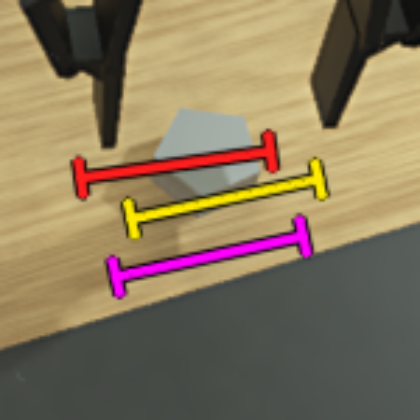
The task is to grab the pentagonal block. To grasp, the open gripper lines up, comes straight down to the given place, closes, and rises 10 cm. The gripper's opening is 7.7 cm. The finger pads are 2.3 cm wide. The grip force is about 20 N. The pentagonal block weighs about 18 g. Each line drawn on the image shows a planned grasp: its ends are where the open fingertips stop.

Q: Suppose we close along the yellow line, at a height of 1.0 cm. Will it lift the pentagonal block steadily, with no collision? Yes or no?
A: Yes
